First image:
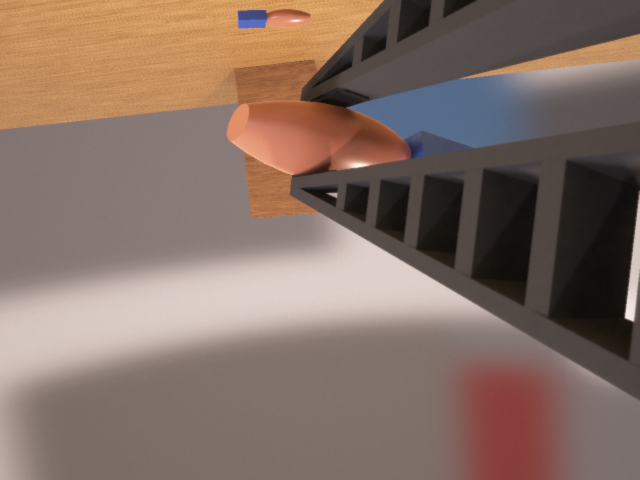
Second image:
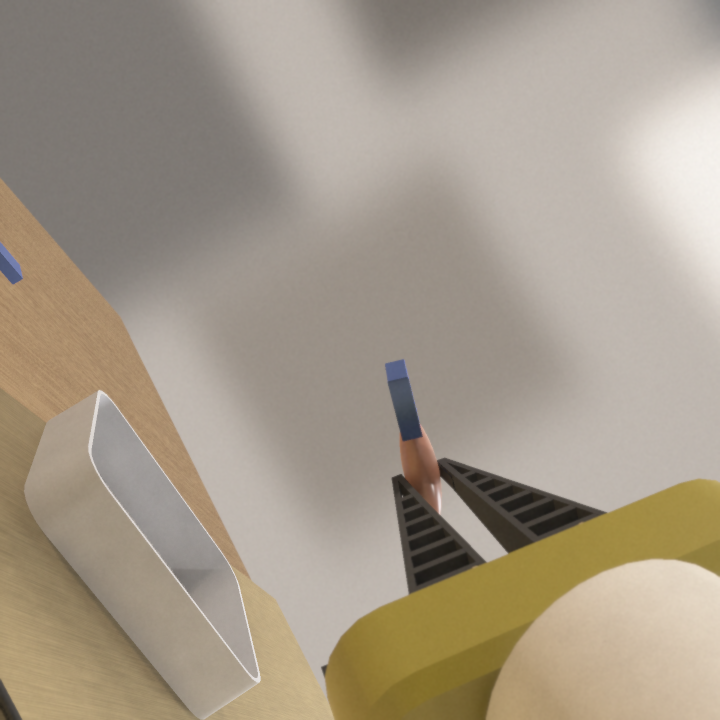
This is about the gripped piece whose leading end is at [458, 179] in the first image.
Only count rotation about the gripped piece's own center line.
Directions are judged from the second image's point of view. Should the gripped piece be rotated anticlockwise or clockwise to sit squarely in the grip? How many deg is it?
15.9 degrees anticlockwise
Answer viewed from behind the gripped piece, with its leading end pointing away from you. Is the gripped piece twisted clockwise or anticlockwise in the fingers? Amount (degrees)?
15.9 degrees anticlockwise
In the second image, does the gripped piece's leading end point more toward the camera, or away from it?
Toward
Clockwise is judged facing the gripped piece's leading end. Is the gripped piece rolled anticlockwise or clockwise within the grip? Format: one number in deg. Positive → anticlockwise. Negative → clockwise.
-15.9
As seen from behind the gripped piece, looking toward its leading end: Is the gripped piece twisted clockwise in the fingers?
No
